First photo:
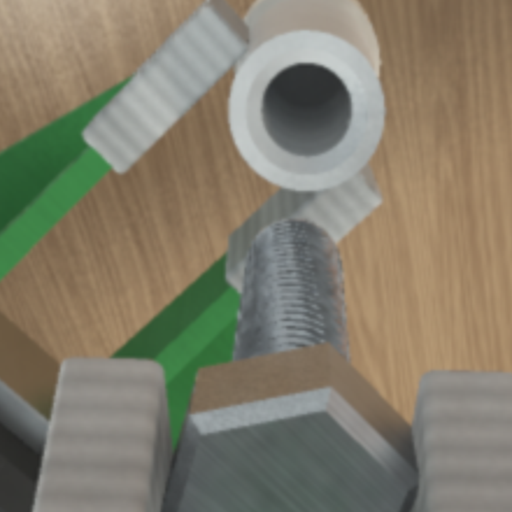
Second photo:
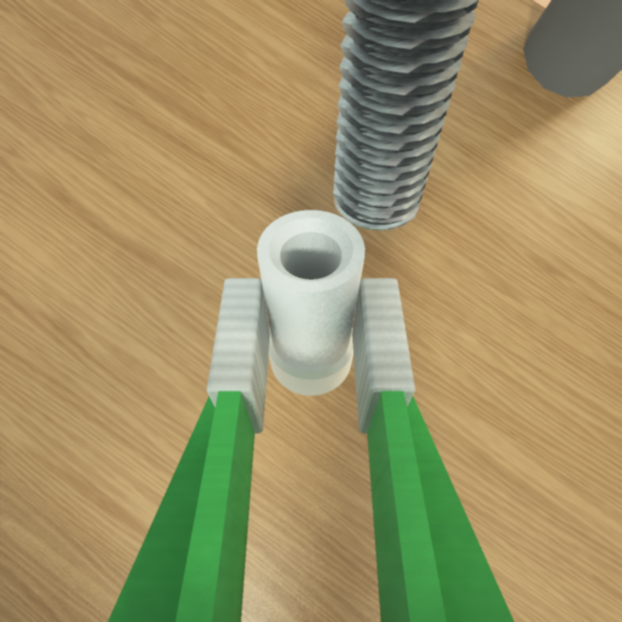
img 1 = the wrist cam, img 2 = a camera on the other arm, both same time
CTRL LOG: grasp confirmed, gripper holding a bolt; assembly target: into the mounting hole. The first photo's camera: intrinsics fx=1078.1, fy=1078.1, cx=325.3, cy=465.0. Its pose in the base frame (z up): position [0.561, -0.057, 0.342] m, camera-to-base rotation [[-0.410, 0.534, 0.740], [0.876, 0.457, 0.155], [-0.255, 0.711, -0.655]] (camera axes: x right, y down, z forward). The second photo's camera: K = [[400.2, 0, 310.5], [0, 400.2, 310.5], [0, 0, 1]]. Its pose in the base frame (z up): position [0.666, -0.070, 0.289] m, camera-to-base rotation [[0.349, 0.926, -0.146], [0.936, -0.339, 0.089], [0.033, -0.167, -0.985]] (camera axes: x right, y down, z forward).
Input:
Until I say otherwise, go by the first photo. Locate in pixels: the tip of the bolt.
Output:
(293, 263)
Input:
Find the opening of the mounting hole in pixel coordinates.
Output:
(306, 113)
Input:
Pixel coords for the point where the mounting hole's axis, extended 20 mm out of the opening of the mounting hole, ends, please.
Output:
(306, 151)
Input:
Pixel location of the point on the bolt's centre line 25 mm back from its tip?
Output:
(292, 344)
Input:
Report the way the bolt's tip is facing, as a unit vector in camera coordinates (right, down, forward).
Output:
[-0.02, -0.50, 0.87]
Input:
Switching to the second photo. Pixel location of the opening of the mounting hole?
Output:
(310, 248)
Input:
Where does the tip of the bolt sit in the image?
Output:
(375, 201)
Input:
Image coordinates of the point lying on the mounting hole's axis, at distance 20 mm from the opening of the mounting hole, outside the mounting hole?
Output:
(310, 160)
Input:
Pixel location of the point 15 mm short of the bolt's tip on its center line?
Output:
(394, 91)
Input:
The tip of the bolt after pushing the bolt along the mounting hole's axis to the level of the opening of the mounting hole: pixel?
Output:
(359, 291)
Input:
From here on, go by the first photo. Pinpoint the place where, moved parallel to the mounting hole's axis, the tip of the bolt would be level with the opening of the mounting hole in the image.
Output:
(295, 212)
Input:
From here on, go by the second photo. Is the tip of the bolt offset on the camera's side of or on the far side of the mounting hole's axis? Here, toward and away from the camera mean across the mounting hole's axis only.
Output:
Camera's side
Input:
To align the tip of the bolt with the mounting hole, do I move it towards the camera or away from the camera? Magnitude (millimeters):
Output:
9 mm away
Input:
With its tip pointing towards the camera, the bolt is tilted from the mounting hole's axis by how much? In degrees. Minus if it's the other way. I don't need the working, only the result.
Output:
0.3
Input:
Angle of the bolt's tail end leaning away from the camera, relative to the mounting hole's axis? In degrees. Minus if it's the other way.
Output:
0.3
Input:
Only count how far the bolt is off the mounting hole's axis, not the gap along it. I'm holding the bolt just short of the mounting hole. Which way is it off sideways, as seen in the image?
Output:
Right.
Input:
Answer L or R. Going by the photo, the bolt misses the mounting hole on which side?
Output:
R
